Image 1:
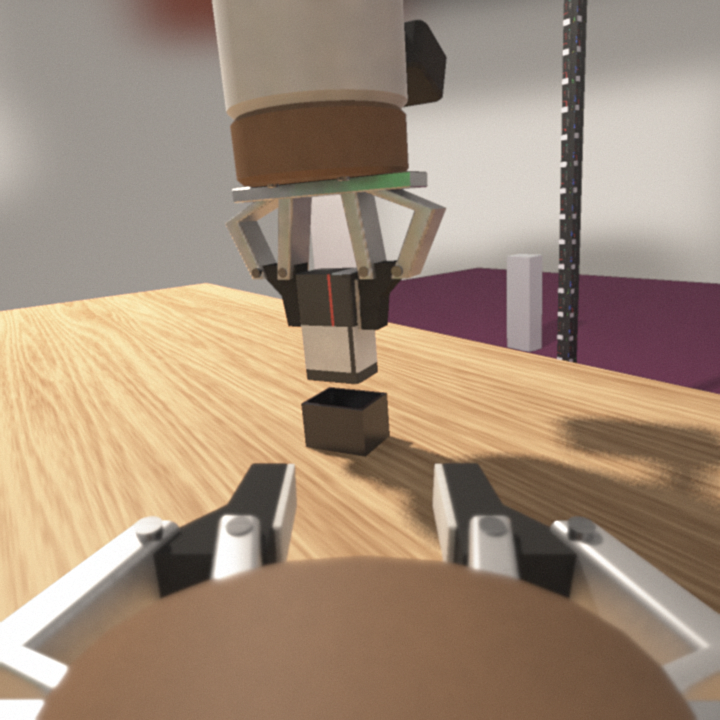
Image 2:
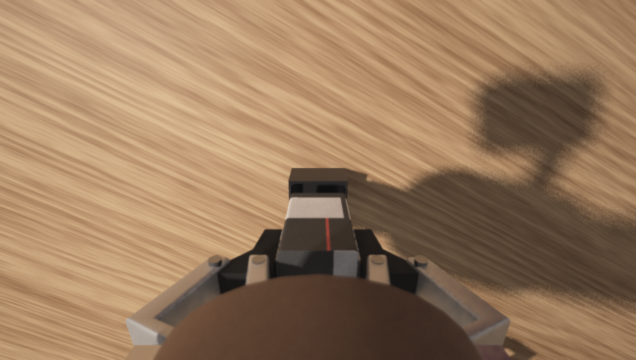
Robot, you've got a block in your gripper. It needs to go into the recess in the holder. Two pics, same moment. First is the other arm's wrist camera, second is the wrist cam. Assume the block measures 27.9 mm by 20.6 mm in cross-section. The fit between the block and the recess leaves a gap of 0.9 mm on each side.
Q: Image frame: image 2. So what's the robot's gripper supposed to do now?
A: It's lined up and straight, so guide it straight in.
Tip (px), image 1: (342, 376)
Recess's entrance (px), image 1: (344, 397)
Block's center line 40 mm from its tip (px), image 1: (335, 290)
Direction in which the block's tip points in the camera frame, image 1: [0.07, 0.96, 0.26]
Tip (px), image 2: (318, 210)
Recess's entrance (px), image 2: (318, 202)
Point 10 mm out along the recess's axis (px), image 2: (318, 210)
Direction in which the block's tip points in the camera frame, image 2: [0.00, -0.36, 0.93]
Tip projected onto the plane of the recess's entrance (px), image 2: (318, 202)
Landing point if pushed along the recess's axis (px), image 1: (344, 397)

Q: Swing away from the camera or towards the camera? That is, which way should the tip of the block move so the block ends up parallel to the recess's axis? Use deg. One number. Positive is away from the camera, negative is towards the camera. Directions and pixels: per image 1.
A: 0

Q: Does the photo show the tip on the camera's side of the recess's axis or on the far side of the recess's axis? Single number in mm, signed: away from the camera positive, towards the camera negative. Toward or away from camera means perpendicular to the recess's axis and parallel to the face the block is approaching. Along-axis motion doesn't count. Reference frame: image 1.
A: 0.0
